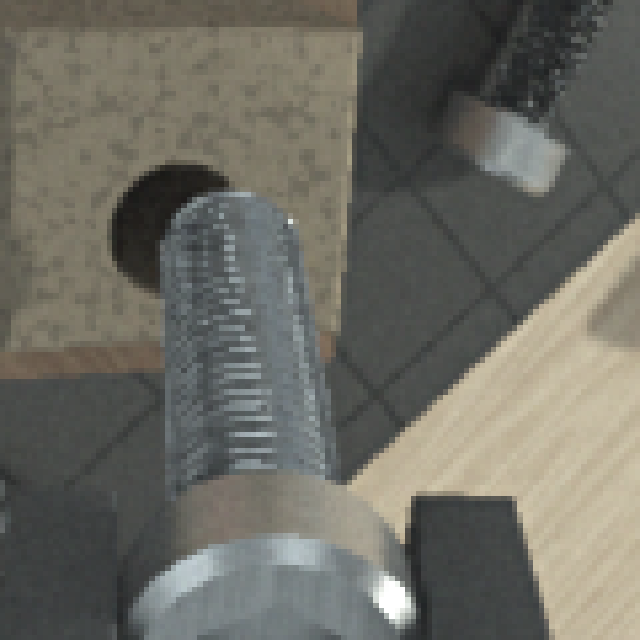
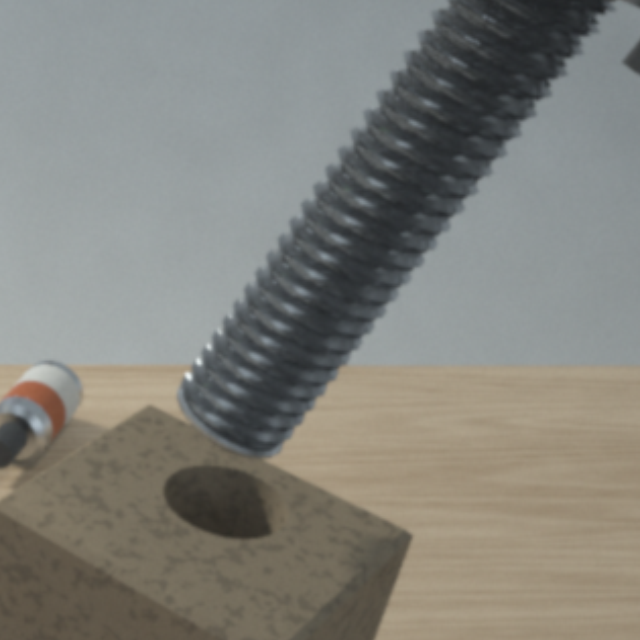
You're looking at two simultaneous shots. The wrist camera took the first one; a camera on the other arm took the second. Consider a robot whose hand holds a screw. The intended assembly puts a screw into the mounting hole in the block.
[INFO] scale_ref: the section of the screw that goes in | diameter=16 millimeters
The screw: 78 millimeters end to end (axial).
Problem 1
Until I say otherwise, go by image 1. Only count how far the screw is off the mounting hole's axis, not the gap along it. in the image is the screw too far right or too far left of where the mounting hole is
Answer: too far right
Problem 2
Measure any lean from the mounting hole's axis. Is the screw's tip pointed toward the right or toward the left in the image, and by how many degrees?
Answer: Toward the right, 16°
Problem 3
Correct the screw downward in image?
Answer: Yes
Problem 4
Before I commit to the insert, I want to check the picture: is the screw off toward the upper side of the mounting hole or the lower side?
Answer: It's off toward the upper side in the picture.
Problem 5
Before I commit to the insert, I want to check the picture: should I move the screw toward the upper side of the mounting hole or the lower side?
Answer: Move it toward the lower side in the picture.
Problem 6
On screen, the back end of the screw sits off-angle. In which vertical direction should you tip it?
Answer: Up
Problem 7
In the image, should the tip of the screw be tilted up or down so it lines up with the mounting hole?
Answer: down
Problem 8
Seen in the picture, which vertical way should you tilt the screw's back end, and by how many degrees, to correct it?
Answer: Up, 9°
